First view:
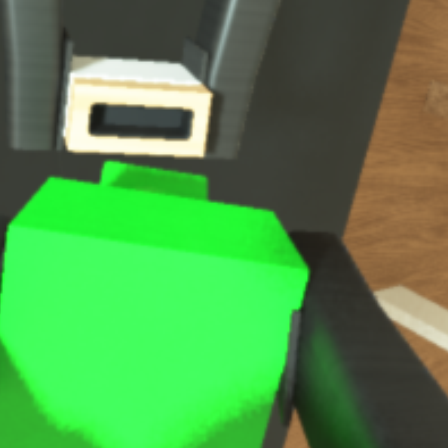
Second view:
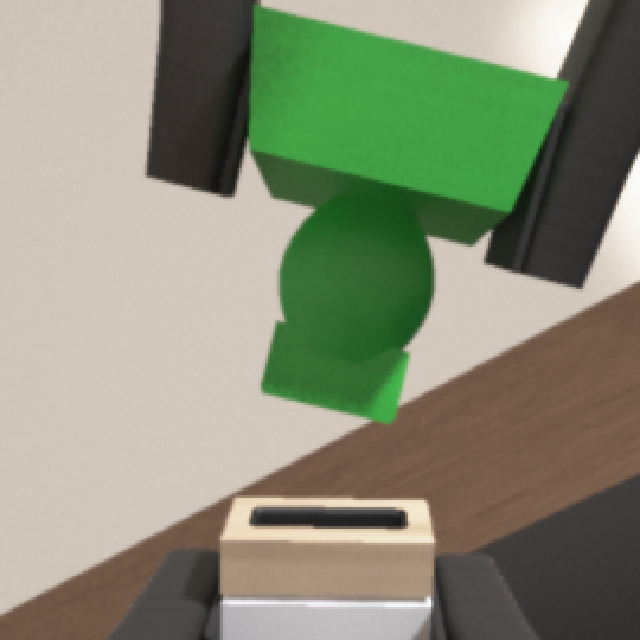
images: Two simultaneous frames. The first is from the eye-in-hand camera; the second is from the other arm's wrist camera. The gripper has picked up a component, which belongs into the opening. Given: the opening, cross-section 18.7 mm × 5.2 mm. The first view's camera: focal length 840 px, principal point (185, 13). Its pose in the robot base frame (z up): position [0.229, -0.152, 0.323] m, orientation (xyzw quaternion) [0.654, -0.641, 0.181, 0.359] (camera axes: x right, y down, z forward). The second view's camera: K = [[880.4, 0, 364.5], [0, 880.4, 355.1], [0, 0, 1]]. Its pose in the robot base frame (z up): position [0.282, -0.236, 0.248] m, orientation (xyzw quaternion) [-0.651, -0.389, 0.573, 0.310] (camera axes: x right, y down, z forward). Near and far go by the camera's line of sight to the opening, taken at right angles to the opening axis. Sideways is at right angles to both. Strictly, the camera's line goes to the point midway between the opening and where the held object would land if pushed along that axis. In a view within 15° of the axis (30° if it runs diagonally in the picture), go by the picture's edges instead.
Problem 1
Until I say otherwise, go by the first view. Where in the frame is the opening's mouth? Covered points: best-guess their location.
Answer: (141, 122)
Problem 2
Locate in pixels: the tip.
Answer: (154, 179)
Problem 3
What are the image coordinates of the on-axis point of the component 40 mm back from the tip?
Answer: (139, 349)
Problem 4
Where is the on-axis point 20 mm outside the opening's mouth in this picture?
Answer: (164, 156)
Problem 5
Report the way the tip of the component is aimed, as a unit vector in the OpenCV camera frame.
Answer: [0.01, -0.37, 0.93]
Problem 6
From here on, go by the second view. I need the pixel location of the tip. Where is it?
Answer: (326, 408)
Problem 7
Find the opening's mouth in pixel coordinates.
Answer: (329, 517)
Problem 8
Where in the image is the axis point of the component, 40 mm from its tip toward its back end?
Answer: (397, 111)
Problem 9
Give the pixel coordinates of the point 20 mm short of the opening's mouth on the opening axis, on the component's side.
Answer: (331, 364)
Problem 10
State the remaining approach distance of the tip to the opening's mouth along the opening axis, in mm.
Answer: 12.5 mm
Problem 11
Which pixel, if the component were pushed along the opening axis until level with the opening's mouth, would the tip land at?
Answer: (325, 496)
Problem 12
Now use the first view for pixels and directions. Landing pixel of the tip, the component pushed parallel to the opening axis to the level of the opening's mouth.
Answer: (141, 155)
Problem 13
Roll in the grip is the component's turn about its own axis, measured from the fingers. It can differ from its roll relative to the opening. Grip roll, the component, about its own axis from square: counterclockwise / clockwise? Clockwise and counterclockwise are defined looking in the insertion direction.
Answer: clockwise
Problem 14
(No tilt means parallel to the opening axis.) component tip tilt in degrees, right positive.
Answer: 18
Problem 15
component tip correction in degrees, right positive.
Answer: -18
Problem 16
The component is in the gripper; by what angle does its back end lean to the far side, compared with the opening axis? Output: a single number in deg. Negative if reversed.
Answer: 4
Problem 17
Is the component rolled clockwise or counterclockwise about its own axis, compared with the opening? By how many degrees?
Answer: clockwise, 1°
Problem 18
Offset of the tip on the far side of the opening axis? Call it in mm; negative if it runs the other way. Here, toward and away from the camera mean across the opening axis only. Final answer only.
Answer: 5.6
